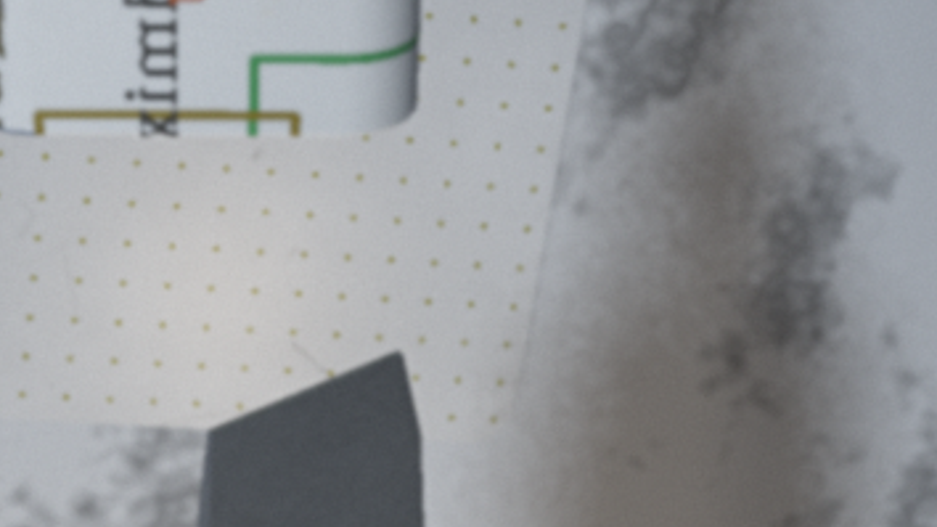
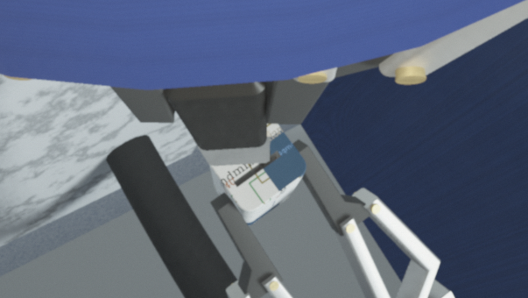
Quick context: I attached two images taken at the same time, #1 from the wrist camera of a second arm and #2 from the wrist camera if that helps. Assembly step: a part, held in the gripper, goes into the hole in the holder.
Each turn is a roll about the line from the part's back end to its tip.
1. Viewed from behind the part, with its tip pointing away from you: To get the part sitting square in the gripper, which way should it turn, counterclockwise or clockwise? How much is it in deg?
4° clockwise
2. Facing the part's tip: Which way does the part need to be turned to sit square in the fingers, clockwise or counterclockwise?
counterclockwise
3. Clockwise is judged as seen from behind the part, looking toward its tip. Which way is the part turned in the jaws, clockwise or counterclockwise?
counterclockwise
